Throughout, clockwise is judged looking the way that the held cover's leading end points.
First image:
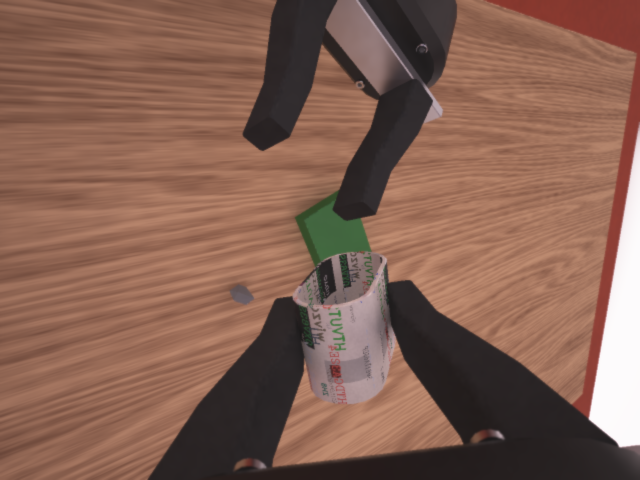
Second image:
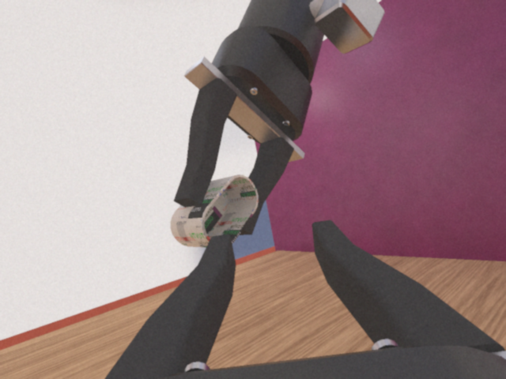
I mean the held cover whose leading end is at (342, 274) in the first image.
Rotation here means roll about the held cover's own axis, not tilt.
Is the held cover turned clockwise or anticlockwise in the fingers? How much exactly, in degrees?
Anticlockwise, 19°
